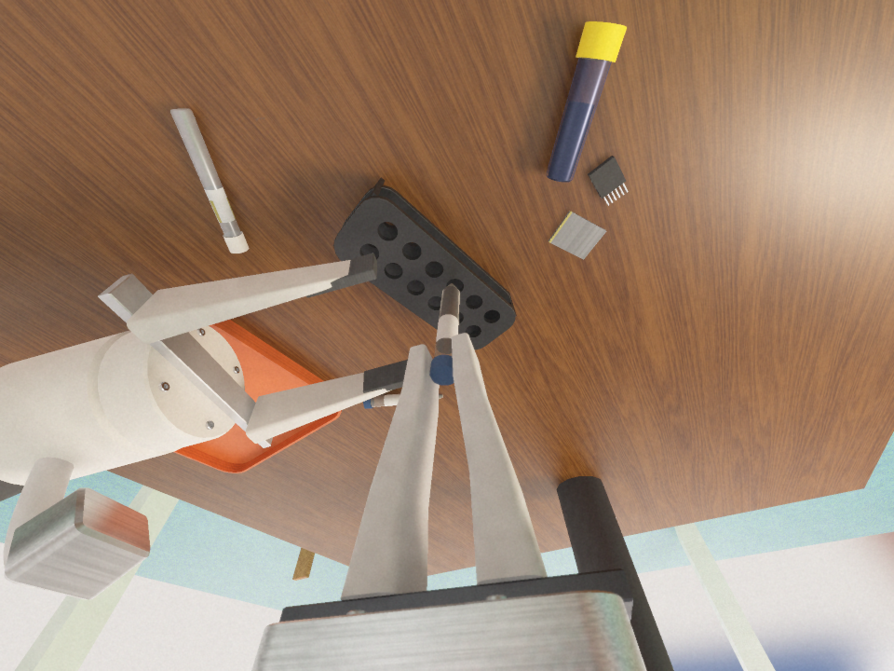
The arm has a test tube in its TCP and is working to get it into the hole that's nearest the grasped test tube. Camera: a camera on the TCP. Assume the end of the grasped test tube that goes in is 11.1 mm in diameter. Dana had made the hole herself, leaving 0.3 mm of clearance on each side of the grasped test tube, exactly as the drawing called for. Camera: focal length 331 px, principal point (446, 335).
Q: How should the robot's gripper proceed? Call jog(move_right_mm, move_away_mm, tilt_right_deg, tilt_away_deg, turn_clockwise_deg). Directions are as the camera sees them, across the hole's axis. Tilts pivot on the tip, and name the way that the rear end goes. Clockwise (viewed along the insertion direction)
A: jog(2.1, 3.0, 4, 1, 0)
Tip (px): (451, 285)
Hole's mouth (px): (454, 286)
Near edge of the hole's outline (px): (454, 278)
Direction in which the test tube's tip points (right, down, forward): [0.06, -0.64, 0.77]
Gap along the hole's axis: 3 mm
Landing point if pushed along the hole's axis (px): (451, 282)
